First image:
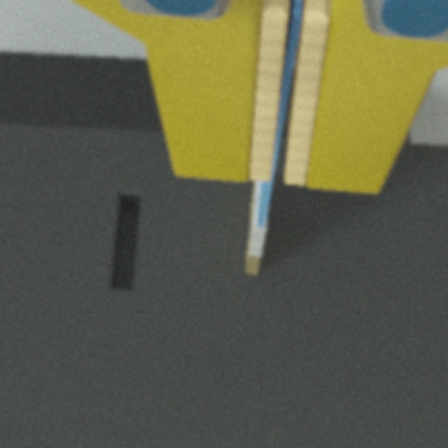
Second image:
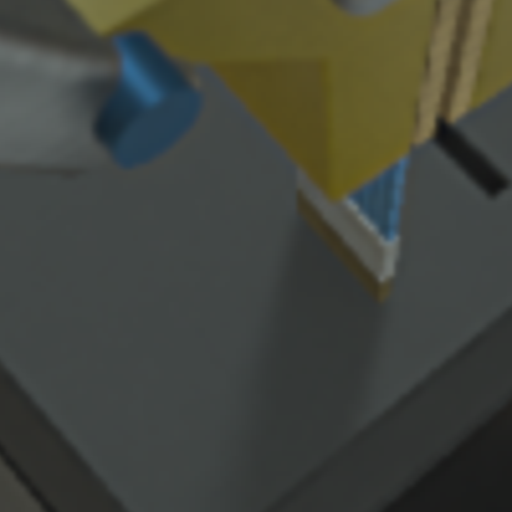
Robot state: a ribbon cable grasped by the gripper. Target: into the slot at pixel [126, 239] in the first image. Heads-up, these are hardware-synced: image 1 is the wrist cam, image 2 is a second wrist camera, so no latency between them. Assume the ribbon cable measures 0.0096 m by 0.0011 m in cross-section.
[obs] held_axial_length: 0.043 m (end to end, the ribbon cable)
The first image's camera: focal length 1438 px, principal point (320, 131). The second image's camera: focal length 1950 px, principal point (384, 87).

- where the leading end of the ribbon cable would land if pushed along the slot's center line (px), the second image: (342, 254)
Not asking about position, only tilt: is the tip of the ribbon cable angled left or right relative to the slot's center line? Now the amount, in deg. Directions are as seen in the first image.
2 degrees left
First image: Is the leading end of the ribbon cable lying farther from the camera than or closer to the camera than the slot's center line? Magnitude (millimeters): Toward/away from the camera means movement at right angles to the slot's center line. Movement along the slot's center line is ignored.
1 mm farther
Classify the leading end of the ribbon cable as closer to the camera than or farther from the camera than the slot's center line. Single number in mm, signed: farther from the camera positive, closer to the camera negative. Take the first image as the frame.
1
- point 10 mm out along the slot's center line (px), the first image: (123, 190)
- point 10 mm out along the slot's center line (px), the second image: (469, 75)
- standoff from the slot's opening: 0 mm
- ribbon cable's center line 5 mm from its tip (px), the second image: (345, 223)
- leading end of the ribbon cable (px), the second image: (343, 253)
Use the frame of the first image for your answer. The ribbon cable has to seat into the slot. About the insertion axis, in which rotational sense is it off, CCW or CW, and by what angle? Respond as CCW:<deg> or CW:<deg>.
CW:3
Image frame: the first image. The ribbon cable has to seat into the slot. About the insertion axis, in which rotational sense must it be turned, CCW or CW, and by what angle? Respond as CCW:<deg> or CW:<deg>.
CCW:3
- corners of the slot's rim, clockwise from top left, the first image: (121, 192), (141, 193), (132, 288), (112, 287)
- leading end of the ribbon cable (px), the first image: (255, 230)
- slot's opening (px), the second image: (453, 144)
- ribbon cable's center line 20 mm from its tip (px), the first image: (273, 127)
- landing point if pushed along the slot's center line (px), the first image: (255, 231)
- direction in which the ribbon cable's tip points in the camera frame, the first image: [-0.12, 0.52, 0.85]
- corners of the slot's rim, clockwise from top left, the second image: (397, 105), (416, 91), (510, 183), (491, 198)
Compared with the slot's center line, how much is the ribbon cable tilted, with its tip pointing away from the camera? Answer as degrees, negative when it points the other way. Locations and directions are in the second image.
2
